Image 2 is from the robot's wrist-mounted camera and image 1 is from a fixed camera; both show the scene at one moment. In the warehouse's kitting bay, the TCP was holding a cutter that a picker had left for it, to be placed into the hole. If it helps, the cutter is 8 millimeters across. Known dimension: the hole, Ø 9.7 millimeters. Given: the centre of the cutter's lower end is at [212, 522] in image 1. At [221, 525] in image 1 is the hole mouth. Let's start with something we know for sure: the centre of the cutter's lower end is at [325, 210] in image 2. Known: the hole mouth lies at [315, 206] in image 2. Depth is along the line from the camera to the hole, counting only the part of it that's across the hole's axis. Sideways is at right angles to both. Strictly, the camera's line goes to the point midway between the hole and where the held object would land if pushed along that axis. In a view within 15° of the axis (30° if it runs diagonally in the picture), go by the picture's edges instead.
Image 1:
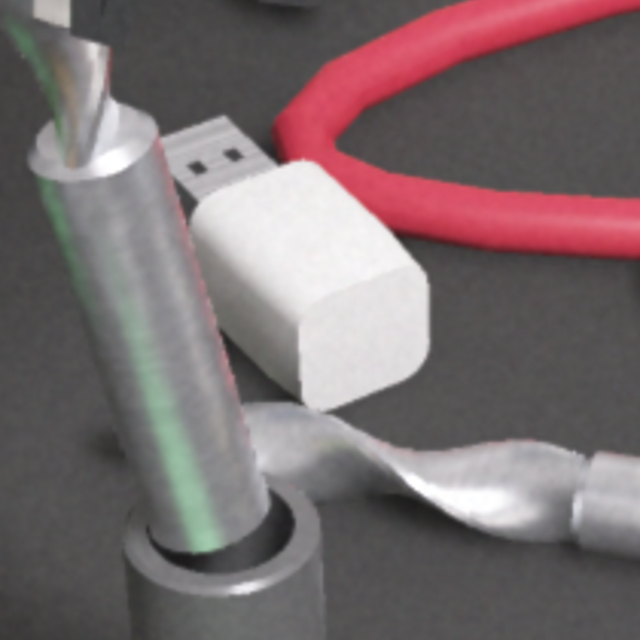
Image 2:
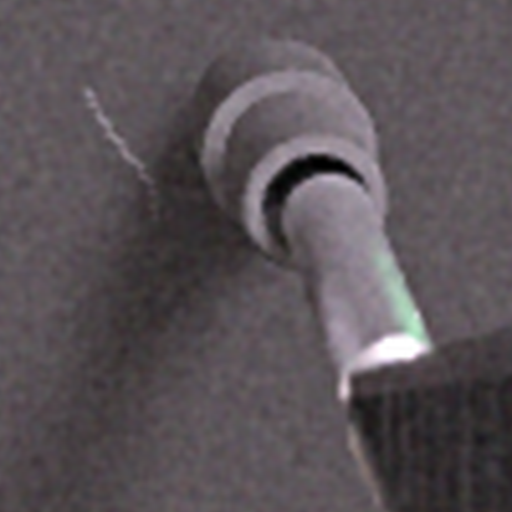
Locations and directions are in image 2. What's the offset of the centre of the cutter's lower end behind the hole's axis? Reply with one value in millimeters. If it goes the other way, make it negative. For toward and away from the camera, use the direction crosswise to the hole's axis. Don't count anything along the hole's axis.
+0.5
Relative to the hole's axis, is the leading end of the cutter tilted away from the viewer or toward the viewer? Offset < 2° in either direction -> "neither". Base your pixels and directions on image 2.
Toward
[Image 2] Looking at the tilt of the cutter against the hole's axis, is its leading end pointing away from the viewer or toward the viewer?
Toward
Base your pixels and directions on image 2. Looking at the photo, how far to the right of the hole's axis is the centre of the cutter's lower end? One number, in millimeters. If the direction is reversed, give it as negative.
+0.5
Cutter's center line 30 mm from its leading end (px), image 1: [90, 138]
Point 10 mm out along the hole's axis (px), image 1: [212, 406]
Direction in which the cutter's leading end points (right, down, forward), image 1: [0.16, 0.76, 0.63]
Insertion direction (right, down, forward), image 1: [-0.04, 0.75, 0.66]
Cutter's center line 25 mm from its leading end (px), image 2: [380, 354]
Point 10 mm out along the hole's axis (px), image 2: [332, 238]
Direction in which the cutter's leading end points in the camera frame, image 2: [-0.12, -0.26, 0.96]
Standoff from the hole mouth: 0.8 mm
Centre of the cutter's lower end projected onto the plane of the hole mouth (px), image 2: [323, 208]
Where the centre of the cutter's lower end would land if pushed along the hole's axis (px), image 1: [213, 531]
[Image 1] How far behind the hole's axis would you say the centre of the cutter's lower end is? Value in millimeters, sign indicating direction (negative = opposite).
-0.5
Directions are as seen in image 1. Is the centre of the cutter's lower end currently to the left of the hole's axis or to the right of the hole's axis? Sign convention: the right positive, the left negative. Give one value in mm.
-0.5
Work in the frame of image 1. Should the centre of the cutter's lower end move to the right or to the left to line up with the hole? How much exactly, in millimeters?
Right, 0.5 mm
